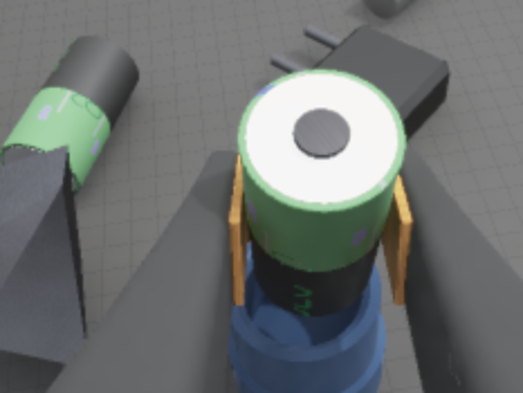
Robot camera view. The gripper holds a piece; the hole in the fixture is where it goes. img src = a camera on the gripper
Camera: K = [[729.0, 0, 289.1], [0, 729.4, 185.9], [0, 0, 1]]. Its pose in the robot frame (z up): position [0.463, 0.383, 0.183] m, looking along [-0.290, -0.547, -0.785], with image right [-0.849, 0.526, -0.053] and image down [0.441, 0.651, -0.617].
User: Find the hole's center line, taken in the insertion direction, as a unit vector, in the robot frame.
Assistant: [0.00, 0.00, -1.00]
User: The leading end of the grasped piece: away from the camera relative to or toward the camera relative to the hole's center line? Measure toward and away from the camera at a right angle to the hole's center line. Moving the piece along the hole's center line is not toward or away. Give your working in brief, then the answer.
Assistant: Tip at (312,259), hole at (302,288)
Gap along the axis ≈ 10.1 mm
Pushed straight in, it lands at (313,283)
Its miss has a component of 4.1 px away from the camera
Scale that way ≈ 3.85 px/mm
Offset = 4.1 / 3.85 = 1.1 mm
So: Away
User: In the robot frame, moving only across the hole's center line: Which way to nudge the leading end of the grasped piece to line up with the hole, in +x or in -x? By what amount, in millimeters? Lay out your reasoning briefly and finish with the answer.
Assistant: Move right ≈ -2.6 mm, along [-0.87, 0.49, 0.00]
Move away from the camera ≈ -1.1 mm, along [-0.49, -0.87, 0.00]
x: -2.6 × -0.87 + -1.1 × -0.49 = 2.8 mm
So: +x, 2.8 mm
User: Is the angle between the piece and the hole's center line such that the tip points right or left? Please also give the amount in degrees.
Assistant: Left, 3 degrees
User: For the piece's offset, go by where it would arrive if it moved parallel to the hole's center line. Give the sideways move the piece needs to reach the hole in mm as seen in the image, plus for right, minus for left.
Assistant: -2.6 mm
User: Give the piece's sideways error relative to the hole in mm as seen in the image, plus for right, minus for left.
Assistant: +2.6 mm
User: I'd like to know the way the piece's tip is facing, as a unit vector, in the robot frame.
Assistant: [-0.05, -0.17, -0.98]
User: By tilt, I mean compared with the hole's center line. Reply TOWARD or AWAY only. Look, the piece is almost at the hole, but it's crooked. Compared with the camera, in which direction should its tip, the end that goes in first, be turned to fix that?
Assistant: TOWARD
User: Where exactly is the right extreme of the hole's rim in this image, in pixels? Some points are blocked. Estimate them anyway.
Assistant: (362,284)
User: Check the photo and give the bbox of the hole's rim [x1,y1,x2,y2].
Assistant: [243, 238, 362, 342]
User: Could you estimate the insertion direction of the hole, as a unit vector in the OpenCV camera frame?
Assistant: [0.05, 0.62, 0.78]
